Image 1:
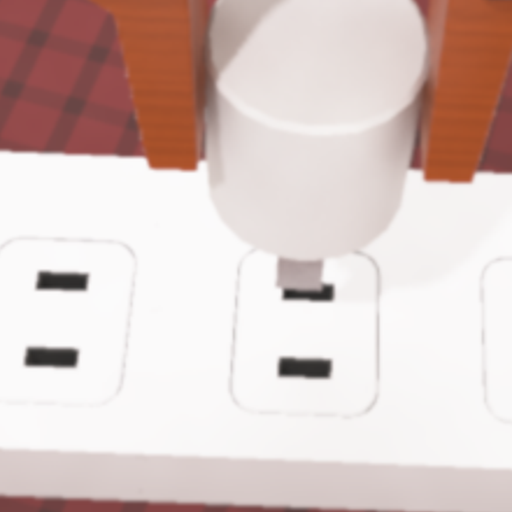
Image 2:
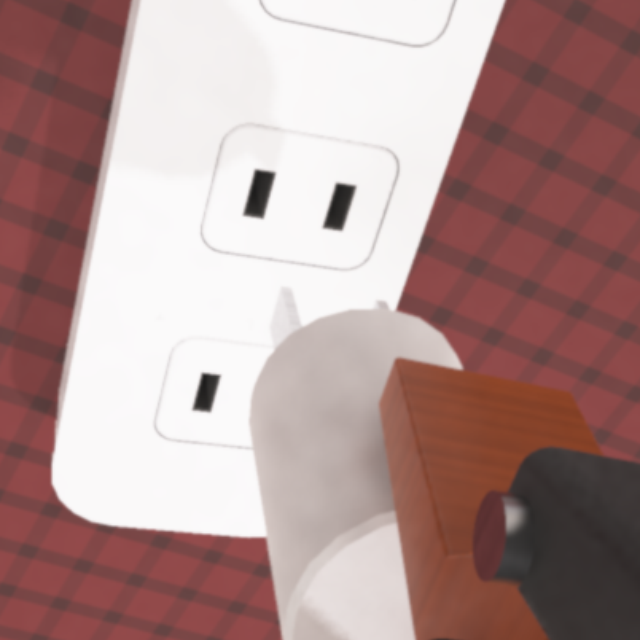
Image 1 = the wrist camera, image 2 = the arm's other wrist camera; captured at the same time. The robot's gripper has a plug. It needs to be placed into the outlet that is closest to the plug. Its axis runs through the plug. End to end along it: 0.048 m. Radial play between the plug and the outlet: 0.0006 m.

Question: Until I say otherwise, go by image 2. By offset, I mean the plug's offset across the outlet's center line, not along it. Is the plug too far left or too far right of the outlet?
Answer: left
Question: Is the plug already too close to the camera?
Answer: No
